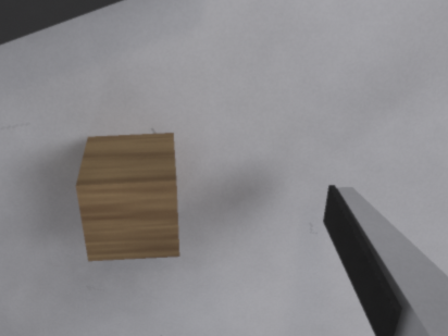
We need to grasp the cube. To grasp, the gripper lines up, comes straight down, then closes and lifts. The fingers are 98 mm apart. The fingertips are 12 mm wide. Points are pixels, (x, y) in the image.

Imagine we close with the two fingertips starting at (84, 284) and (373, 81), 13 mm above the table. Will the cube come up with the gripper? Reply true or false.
false
